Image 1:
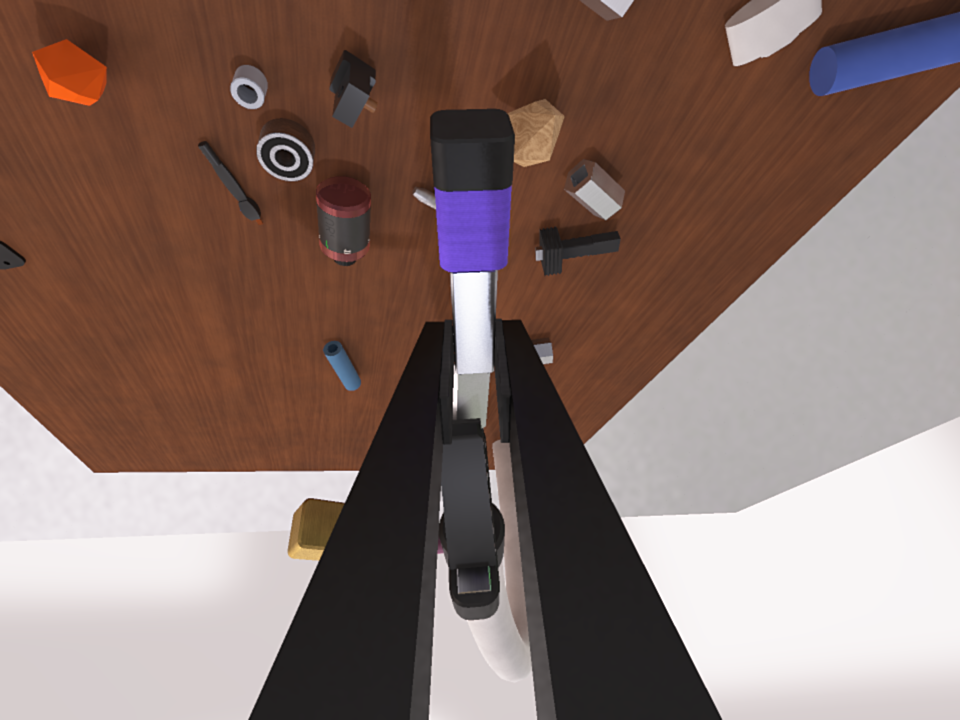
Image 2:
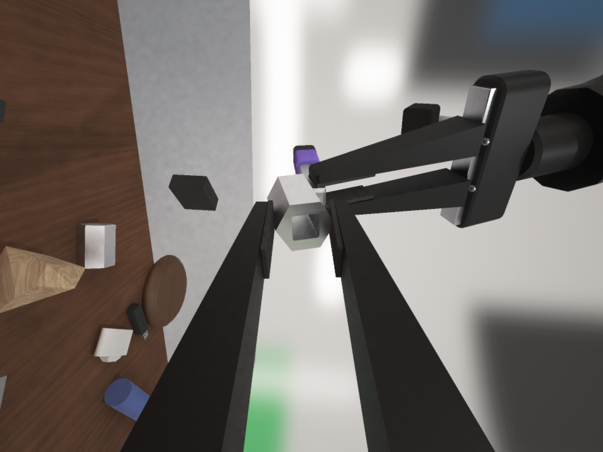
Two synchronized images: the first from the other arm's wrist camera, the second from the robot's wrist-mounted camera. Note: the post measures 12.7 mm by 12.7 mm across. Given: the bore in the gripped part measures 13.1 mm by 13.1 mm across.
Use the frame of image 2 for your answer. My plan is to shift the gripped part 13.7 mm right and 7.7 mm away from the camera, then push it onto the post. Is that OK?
Not yet. Swing the gripped part's rear end 7.5 deg left, pivoting on its leading end. Then make that move, and guide it straight on.
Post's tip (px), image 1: (473, 363)
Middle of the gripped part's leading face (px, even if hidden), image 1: (456, 340)
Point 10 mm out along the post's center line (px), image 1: (473, 382)
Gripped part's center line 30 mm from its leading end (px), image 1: (454, 399)
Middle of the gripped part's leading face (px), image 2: (291, 195)
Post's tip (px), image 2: (315, 199)
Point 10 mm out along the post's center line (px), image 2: (317, 207)
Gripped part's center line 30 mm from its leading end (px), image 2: (302, 218)
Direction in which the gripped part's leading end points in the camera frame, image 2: [-0.20, -0.48, 0.85]
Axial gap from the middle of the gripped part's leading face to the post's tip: 3.4 mm
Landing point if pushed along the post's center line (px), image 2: (291, 192)
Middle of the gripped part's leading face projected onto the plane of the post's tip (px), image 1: (455, 333)
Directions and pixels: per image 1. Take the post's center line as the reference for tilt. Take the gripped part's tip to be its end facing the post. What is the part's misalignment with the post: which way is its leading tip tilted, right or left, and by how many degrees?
Right, 2.9 degrees
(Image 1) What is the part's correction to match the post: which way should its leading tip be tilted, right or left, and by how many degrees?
Left, 2.9 degrees
